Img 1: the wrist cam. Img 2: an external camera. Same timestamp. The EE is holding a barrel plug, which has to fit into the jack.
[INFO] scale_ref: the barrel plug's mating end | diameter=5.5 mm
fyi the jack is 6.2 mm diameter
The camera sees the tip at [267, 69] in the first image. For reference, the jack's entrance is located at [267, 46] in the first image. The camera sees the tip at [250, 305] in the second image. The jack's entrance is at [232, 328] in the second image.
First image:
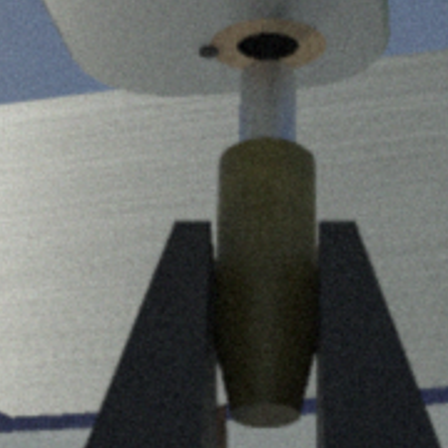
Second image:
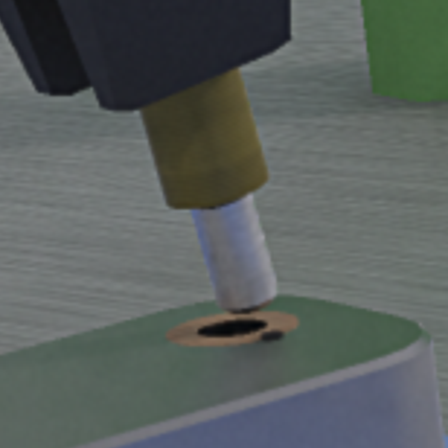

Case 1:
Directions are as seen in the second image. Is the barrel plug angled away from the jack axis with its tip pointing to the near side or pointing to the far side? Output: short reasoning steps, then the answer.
If it were straight, the barrel plug would be seen about 77° from end-on
It's seen about 71° from end-on
Its back end leans 77 - 71 = 6° to the near side, so its tip points to the far side
=> Far side
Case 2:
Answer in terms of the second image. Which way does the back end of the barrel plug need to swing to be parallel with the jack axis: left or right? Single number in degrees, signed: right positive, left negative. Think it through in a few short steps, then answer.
Tip at [250, 305]
10 mm back along its center line: [220, 199]
If it were straight, that would be at [236, 193]
The difference has a component of 16.6 px left
At about 11.62 px/mm, that's 16.6 / 11.62 = 1.4 mm
Its back end leans asin(1.4 / 10) = 8° that way, so its tip points right
=> 8
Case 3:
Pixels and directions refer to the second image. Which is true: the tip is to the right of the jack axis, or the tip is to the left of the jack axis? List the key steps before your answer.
Tip at [250, 305], jack at [232, 328]
Gap along the axis ≈ 1.6 mm
Pushed straight in, it lands at [252, 323]
Its miss has a component of 20.8 px right
Scale that way ≈ 11.55 px/mm
Offset = 20.8 / 11.55 = 1.8 mm
=> Right
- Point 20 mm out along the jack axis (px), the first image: [272, 238]
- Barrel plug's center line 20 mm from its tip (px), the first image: [266, 247]
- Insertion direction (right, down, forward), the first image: [-0.03, -0.93, 0.37]
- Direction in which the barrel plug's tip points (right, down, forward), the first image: [0.00, -0.85, 0.53]
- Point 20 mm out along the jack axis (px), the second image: [204, 102]
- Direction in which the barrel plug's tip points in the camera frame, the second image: [0.28, 0.94, 0.21]
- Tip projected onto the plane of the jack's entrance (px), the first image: [267, 55]
